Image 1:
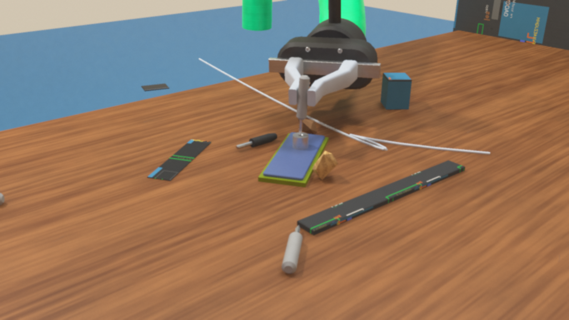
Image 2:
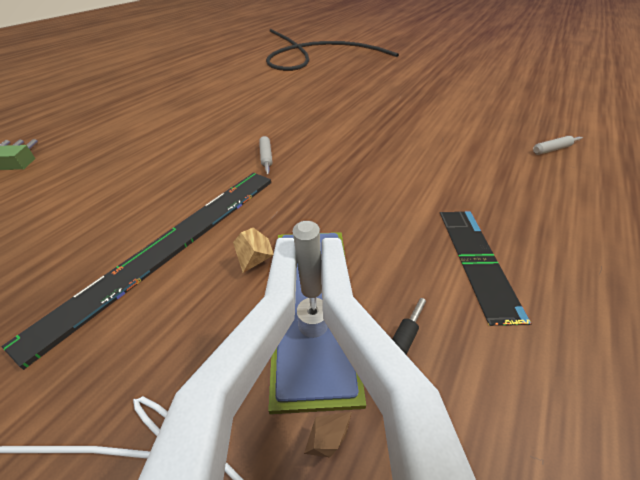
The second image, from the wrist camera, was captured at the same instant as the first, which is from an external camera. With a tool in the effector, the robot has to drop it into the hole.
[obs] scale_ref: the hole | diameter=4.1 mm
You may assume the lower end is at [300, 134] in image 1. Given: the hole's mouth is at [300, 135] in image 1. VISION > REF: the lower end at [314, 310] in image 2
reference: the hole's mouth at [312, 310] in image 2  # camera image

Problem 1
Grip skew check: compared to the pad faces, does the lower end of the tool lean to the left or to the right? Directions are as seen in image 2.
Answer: right
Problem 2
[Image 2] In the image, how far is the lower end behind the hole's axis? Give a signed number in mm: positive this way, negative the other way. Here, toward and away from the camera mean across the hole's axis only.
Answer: 0
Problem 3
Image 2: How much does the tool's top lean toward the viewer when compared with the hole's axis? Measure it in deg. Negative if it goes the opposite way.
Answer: 4
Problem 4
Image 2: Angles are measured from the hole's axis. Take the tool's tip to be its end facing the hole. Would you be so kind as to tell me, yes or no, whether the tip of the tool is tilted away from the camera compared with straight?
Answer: Yes
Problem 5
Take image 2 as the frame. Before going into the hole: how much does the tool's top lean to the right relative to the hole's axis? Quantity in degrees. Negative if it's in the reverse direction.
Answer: -2
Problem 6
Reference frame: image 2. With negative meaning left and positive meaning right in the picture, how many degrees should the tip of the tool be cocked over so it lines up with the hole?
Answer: -2°
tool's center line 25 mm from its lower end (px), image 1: [302, 109]
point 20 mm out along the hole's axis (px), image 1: [301, 115]
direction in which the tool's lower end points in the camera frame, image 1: [-0.07, 0.93, 0.35]
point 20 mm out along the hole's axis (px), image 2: [311, 283]
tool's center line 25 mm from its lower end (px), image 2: [310, 278]
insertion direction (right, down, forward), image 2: [0.01, 0.72, 0.69]
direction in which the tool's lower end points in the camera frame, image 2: [0.04, 0.67, 0.74]
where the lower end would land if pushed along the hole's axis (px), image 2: [314, 310]
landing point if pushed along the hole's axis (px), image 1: [300, 135]
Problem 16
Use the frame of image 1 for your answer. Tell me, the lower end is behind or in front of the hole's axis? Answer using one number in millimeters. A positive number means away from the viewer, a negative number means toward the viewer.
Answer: 0
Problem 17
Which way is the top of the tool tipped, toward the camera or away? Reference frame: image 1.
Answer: away
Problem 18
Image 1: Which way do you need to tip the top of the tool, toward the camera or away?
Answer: toward
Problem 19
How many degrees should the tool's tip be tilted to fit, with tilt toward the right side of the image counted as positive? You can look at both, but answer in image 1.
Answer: 3°
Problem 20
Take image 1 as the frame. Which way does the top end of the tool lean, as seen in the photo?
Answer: Right
